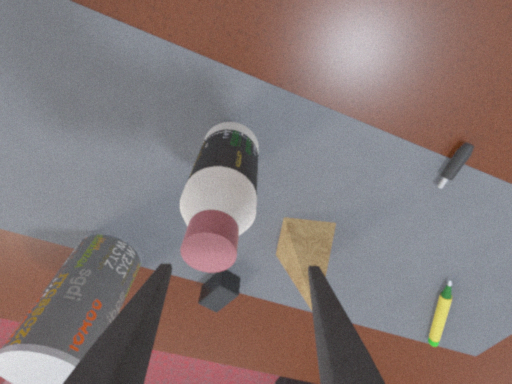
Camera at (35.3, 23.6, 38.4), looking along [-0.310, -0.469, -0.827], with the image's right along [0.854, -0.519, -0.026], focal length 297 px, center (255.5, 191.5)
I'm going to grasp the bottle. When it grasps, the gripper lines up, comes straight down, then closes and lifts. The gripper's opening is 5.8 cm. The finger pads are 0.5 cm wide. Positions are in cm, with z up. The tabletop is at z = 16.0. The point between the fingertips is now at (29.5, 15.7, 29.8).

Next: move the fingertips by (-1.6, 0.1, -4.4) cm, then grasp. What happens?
It's held firmly, and lifts cleanly.

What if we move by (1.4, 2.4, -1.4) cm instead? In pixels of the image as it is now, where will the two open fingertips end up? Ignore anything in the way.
(169, 194) and (310, 195)

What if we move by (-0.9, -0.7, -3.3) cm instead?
(182, 233) and (290, 234)
